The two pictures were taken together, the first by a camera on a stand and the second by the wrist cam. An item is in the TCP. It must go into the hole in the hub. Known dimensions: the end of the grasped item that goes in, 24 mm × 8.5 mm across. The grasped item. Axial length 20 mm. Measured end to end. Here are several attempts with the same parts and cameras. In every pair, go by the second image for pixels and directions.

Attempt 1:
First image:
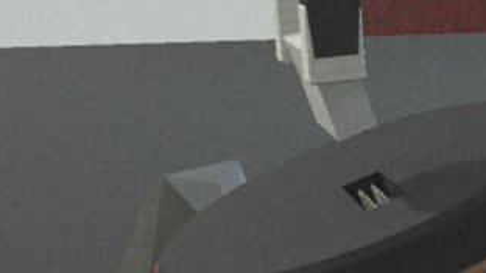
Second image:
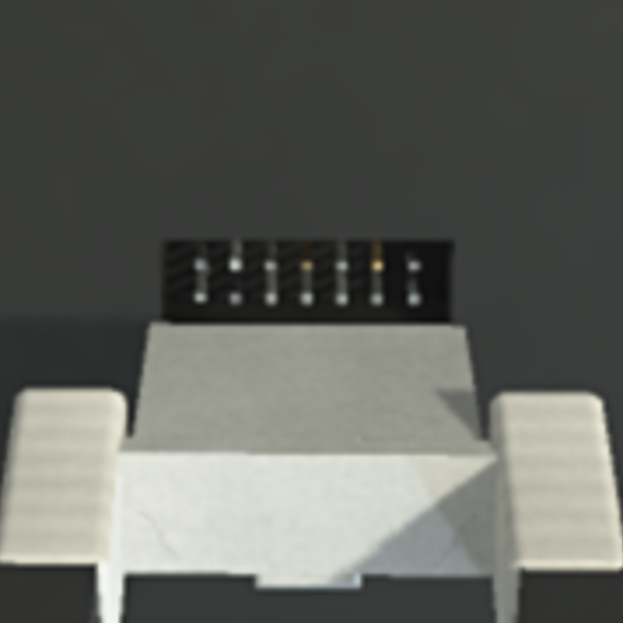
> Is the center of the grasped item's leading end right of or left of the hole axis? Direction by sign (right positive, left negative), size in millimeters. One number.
0.0

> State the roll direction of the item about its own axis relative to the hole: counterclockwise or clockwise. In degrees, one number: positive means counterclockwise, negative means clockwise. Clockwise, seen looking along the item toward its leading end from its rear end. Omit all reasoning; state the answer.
0

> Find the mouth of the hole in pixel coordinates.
(306, 289)

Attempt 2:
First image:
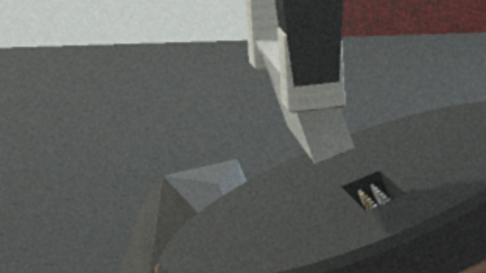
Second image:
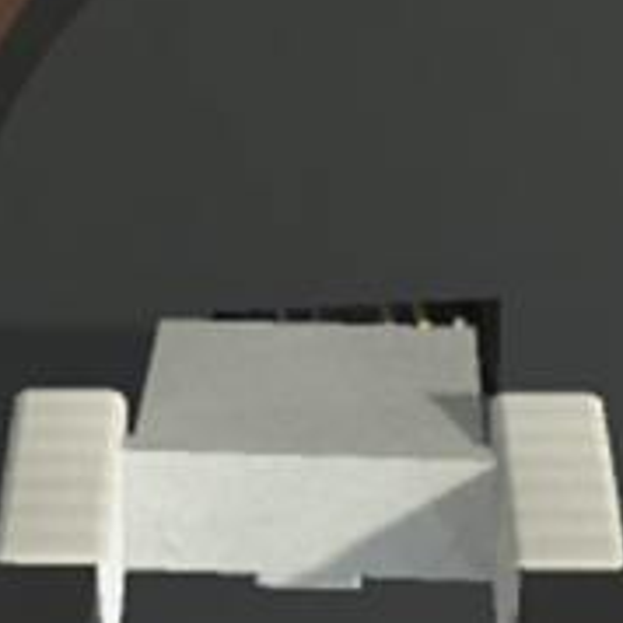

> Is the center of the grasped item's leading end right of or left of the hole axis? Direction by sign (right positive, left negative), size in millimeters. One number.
-3.6

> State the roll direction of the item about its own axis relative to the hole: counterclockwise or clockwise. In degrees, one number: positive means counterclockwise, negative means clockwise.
0

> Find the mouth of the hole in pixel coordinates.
(357, 354)
